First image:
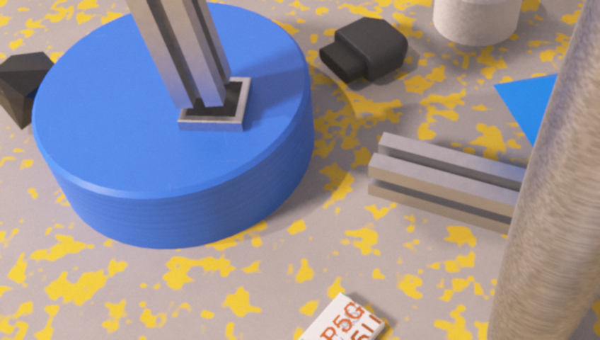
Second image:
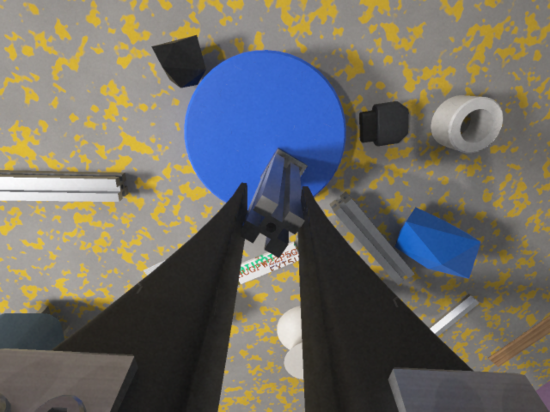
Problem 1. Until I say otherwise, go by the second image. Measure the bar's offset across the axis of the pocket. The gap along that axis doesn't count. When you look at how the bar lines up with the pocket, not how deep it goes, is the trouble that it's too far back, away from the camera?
No
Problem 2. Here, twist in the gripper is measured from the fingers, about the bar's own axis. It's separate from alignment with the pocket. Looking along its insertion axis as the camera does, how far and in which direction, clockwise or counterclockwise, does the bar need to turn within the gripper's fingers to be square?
It needs to turn 28° counterclockwise in the fingers.
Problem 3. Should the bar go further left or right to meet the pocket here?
right
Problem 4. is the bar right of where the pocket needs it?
no
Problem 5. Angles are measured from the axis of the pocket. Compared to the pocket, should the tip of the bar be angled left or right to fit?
Left.
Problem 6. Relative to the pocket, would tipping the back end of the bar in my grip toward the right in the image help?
Yes
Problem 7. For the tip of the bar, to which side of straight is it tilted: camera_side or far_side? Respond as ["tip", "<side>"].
["tip", "far_side"]
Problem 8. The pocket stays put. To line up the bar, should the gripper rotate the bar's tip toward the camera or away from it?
Rotate the tip 6° toward the camera.
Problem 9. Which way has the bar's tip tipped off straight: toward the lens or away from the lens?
Away from the lens, by 6°.
